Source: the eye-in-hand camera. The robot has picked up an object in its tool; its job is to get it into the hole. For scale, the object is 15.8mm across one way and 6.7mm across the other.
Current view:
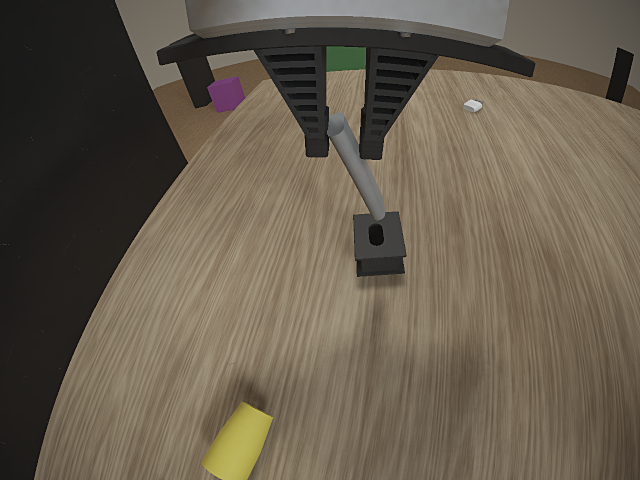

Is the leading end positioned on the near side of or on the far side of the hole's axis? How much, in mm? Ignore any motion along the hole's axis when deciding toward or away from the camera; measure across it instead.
12.9 mm to the near side
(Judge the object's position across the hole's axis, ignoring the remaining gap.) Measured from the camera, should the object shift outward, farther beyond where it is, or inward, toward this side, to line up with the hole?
Outward
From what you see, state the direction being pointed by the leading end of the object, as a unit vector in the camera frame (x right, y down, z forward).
[0.44, 0.51, 0.74]
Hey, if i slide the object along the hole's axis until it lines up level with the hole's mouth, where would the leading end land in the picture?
(379, 251)
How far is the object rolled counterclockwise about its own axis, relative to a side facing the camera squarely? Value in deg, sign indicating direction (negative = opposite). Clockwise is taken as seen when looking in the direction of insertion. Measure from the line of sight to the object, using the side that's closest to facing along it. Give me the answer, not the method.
-15
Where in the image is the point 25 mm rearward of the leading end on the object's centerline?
(360, 172)
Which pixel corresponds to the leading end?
(377, 207)
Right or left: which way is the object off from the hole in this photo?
It's off to the right.
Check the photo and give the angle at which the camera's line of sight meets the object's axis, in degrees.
42
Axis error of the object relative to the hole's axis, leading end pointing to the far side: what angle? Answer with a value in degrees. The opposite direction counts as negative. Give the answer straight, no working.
+6
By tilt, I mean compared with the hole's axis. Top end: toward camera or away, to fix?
away
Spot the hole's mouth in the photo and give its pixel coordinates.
(376, 234)
